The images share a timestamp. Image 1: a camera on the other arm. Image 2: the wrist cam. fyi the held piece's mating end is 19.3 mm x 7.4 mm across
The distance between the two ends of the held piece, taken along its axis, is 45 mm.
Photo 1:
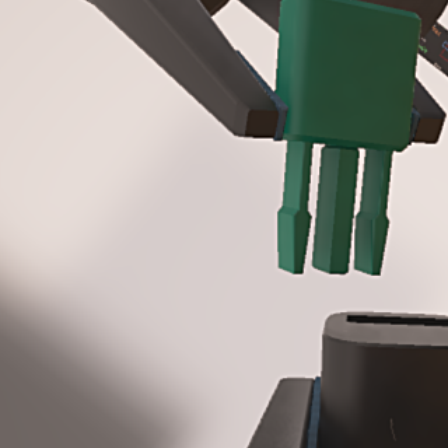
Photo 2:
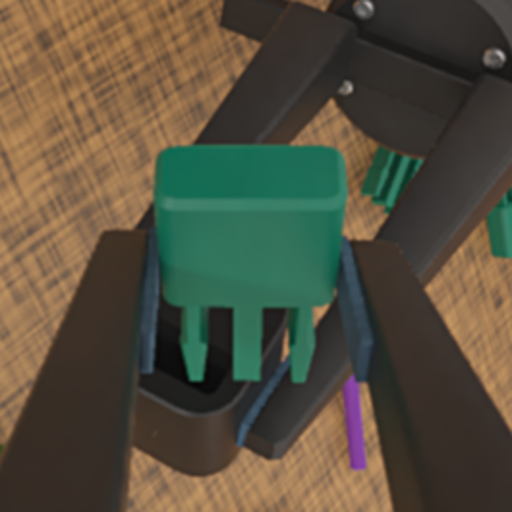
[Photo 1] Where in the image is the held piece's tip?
(329, 271)
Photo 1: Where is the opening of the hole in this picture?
(401, 320)
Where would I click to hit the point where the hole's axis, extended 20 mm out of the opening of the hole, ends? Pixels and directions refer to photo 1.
(408, 209)
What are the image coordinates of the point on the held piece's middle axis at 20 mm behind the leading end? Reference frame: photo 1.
(339, 157)
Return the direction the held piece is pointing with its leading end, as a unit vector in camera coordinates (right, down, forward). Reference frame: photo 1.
[-0.09, 0.97, 0.23]
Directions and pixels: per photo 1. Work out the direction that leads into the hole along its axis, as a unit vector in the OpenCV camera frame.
[-0.04, 0.98, 0.21]
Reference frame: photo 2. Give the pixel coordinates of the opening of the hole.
(170, 349)
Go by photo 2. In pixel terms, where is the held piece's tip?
(246, 360)
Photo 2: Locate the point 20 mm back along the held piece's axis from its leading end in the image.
(248, 287)
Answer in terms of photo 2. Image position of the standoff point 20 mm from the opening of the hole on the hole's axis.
(168, 284)
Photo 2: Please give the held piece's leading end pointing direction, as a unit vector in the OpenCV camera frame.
[0.06, 0.62, 0.78]
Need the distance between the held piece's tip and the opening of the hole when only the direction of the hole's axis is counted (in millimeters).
8.5
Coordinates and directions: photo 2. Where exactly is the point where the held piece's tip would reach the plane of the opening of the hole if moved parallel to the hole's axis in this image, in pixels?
(244, 385)
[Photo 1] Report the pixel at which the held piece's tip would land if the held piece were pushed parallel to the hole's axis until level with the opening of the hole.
(327, 318)
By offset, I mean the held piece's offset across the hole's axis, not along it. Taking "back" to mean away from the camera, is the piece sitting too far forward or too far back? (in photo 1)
too far forward
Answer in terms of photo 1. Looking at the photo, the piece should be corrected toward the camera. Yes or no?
No
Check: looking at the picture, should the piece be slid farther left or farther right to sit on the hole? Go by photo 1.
Farther right
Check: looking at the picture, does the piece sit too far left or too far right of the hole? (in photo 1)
Too far left
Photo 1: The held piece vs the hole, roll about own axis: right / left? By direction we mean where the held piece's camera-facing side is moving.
Right
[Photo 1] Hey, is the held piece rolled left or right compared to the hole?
Right
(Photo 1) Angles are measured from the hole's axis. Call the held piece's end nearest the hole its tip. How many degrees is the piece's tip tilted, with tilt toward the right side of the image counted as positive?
-3.1°
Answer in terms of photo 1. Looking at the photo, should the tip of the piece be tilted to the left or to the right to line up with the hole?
To the right.
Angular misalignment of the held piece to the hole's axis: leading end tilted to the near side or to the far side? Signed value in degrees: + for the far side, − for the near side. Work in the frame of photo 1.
1.0
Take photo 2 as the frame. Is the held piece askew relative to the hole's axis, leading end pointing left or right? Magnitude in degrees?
2.2 degrees right
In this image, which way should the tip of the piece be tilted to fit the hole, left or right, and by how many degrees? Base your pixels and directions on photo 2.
Left, 2.2 degrees
